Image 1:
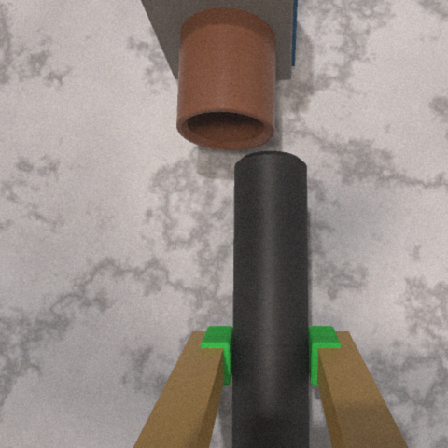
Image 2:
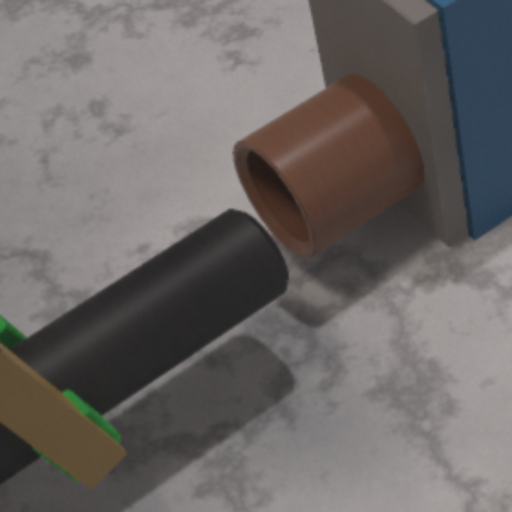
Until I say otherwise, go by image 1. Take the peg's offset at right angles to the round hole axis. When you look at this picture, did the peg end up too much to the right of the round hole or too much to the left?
right

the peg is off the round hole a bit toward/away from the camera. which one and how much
toward, 7.6 mm
